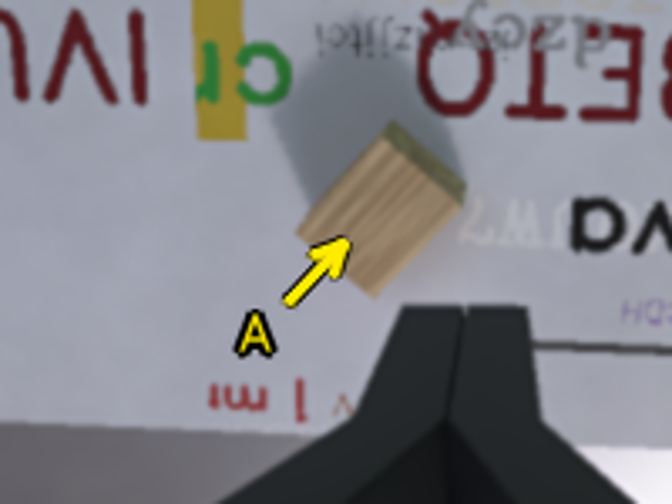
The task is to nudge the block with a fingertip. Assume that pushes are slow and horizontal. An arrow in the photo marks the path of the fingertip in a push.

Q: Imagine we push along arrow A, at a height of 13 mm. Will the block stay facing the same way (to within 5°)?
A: Yes.
